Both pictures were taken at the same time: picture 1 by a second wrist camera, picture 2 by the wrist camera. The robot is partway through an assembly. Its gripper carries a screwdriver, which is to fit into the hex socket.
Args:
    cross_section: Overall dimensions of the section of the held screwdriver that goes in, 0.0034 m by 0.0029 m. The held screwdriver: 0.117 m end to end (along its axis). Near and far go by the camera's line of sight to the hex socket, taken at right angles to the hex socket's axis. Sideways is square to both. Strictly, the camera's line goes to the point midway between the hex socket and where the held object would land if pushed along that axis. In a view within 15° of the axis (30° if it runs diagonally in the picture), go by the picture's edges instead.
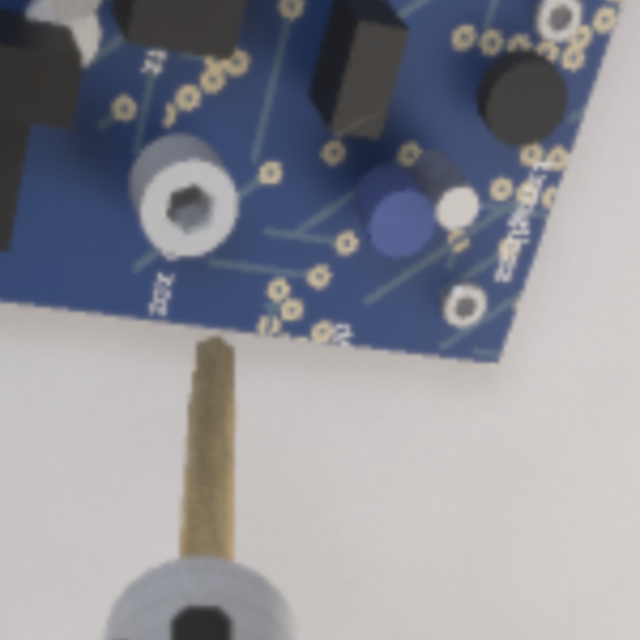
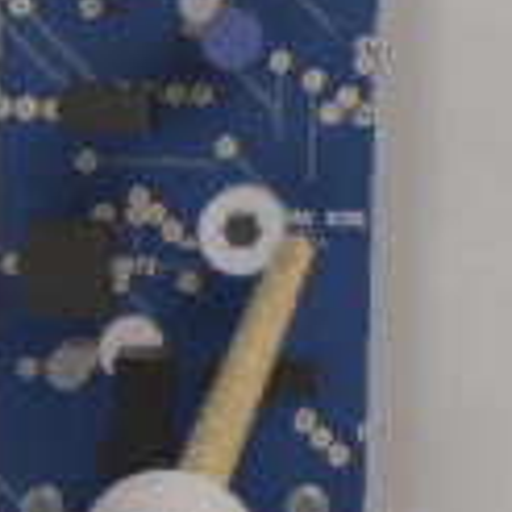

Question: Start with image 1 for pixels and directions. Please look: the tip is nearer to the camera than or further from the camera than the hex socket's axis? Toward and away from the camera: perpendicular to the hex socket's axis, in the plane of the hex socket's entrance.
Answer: further
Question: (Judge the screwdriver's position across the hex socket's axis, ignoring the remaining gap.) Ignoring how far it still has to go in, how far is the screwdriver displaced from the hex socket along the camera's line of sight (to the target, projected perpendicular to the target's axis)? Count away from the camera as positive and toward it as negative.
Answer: +4.4 mm
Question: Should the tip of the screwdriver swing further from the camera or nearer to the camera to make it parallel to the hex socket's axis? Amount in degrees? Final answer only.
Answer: nearer, 14.1°
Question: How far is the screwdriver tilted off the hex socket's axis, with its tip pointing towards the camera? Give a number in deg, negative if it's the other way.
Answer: -14.1
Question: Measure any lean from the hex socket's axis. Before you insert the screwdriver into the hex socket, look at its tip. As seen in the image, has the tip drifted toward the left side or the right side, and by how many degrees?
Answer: The right side, 8.1 degrees
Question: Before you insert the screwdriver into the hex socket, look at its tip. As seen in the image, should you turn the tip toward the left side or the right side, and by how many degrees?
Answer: The left side, 8.1 degrees
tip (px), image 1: (214, 356)
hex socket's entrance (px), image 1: (189, 209)
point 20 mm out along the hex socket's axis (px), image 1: (246, 328)
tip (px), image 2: (294, 249)
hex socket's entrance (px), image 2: (241, 232)
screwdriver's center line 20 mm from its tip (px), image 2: (254, 348)
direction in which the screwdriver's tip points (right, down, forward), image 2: [0.02, -0.24, 0.97]
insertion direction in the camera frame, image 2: [-0.10, 0.02, 0.99]
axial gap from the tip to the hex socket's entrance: 14.0 mm
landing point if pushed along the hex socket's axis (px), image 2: (299, 230)
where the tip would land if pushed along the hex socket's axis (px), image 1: (177, 272)
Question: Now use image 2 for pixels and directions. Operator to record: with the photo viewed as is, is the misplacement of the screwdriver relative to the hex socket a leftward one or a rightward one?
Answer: Rightward
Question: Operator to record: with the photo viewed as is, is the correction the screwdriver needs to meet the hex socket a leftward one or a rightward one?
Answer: Leftward
